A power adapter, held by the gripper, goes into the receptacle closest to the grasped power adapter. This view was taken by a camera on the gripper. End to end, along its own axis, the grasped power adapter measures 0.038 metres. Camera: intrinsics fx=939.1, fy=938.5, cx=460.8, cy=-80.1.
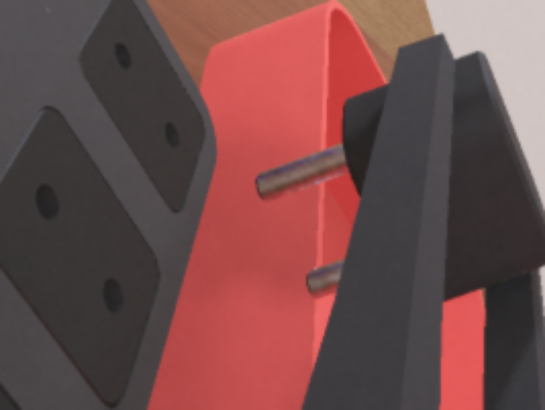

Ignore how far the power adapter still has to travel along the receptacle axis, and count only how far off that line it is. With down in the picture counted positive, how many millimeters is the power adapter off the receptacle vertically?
8.5 mm
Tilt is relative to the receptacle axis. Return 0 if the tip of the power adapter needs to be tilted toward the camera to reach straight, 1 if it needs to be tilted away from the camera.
1
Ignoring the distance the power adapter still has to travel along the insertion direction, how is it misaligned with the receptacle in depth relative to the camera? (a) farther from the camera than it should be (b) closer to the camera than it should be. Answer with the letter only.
a
